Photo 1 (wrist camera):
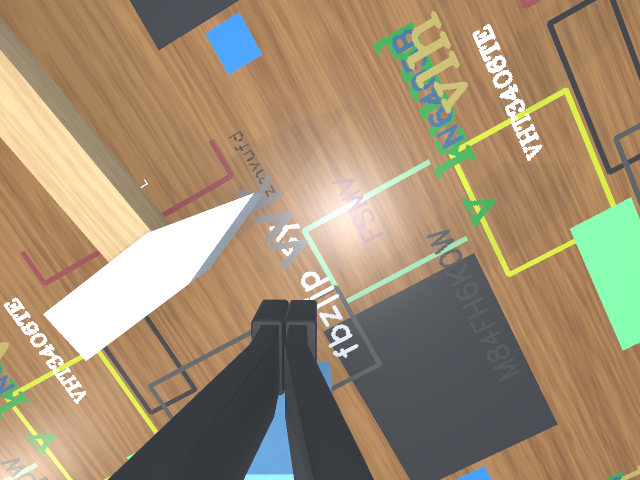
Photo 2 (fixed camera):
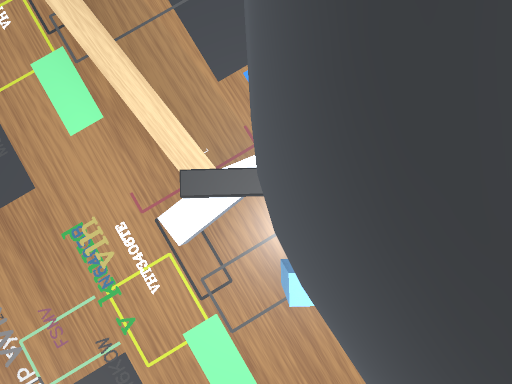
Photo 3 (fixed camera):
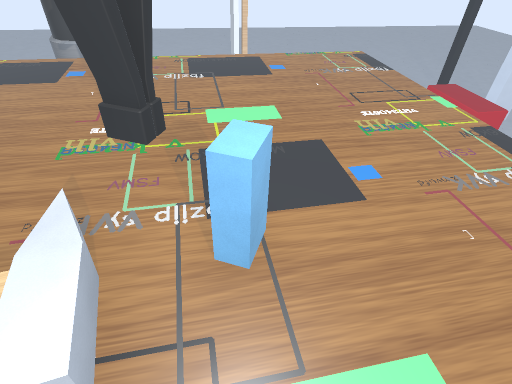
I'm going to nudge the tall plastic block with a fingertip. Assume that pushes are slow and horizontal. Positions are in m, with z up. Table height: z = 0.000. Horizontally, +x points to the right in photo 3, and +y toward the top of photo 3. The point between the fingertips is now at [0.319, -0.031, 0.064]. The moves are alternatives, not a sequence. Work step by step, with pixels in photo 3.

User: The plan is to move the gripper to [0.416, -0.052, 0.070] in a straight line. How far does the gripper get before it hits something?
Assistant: Path of the gripper's tip: [137, 133] to [330, 149]
Height above the table: 0.064 m to 0.070 m
After 0.036 m, a finger hits the tall plastic block at [216, 138].
Answer: About 0.036 m

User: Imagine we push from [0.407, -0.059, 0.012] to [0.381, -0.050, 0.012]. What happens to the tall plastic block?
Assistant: Center of mass: [241, 197]
Path: [299, 244] to [252, 232]
The line of the push goes through the center of mass.
That leaves almost no lever to turn it.
Answer: It slides along with almost no turn.

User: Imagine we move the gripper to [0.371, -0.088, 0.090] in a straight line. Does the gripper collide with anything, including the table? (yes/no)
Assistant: Path of the gripper's tip: [137, 133] to [227, 147]
Height above the table: 0.064 m to 0.090 m
Nothing is in the way.
Answer: no
